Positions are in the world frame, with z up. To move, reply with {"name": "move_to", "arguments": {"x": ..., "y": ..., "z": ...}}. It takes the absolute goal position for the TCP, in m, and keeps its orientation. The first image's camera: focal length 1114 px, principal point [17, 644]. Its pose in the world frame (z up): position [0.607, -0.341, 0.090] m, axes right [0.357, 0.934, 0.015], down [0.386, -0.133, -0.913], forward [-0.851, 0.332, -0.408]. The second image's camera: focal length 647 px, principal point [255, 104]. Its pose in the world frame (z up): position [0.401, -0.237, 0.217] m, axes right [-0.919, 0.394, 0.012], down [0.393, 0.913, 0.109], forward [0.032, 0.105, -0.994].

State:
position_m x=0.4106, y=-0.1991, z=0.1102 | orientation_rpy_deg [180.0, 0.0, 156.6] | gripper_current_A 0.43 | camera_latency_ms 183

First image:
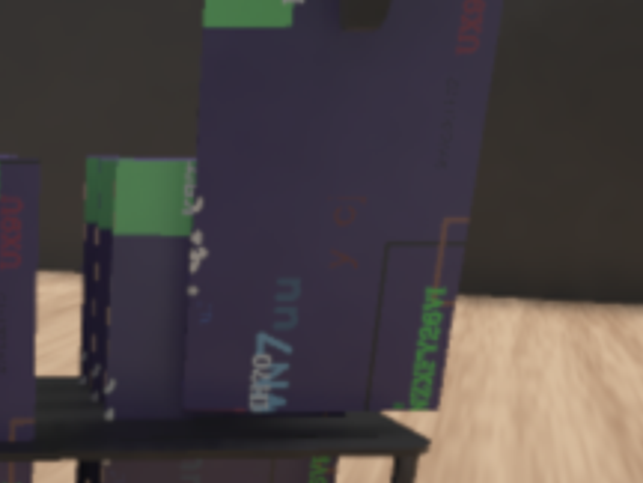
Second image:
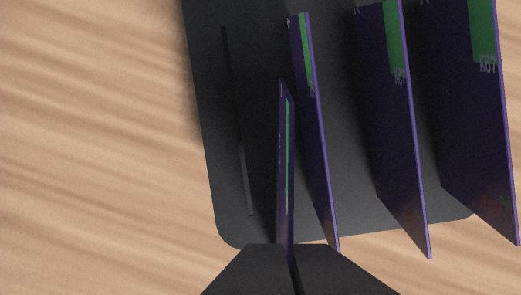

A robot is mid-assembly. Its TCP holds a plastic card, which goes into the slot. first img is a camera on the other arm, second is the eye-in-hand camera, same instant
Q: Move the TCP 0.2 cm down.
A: {"name": "move_to", "arguments": {"x": 0.4106, "y": -0.1991, "z": 0.1082}}

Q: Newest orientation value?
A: [180.0, 0.0, 156.6]

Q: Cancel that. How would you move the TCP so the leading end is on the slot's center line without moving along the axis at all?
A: {"name": "move_to", "arguments": {"x": 0.4162, "y": -0.2168, "z": 0.1102}}
